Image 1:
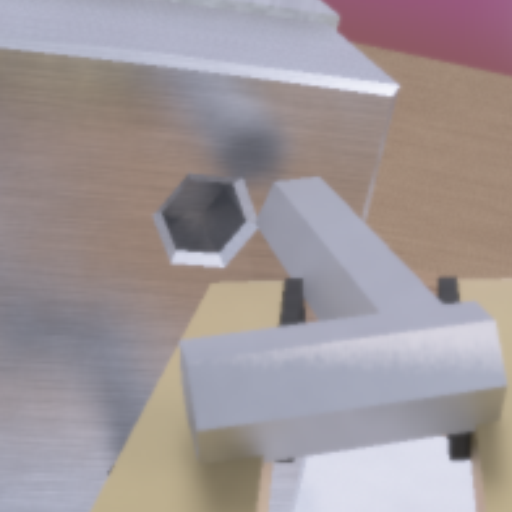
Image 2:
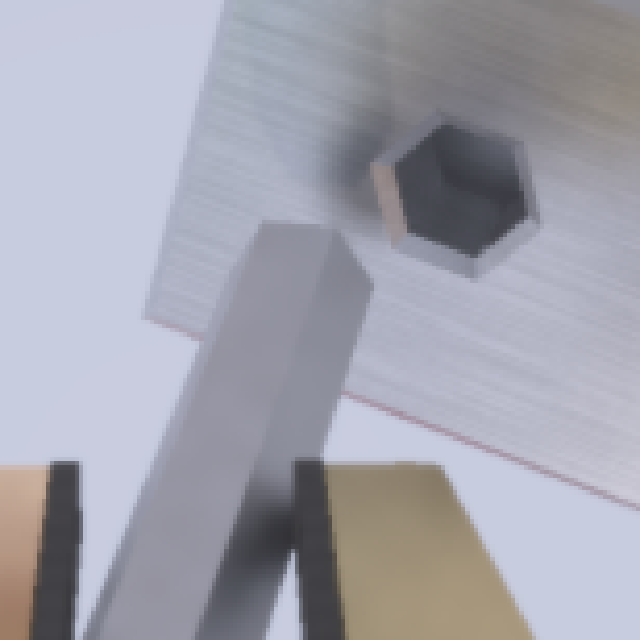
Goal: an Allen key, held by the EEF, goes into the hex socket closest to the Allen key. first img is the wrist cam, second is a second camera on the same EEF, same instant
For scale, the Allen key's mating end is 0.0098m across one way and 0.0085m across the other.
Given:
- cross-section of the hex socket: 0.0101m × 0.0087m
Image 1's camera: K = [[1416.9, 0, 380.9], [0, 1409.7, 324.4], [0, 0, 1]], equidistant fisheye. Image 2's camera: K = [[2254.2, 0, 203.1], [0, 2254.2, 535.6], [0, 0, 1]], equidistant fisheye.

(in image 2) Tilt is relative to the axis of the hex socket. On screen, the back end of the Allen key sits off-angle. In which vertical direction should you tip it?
Up

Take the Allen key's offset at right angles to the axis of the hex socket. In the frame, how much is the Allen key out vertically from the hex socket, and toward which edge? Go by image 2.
3.2 mm, toward the bottom edge

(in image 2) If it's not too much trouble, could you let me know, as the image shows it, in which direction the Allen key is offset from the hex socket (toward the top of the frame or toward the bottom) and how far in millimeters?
Toward the bottom of the frame, 3.2 mm

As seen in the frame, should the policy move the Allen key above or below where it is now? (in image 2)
Above

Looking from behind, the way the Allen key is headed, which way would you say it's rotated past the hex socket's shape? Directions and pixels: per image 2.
Counterclockwise.

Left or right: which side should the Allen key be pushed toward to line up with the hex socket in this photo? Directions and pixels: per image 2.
right

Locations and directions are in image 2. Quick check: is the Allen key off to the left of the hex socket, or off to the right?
It's off to the left.

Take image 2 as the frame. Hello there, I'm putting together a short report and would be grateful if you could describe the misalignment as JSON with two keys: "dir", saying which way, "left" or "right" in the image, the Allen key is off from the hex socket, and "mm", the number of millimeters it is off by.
{"dir": "left", "mm": 8.2}

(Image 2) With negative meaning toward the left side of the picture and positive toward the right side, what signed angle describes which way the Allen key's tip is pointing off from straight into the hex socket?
-5°

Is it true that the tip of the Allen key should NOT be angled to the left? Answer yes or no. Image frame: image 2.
yes
